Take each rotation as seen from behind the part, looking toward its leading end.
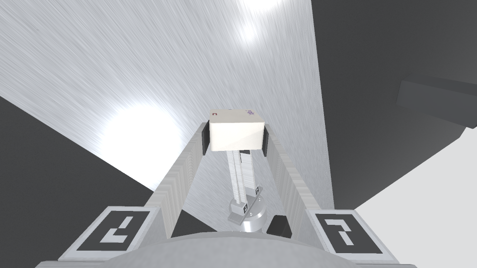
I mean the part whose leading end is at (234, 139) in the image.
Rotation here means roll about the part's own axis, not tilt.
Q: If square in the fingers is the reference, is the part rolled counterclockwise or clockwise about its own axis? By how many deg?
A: counterclockwise, 7.8°

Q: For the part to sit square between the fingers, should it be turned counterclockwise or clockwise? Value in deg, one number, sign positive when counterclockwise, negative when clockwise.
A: -7.8
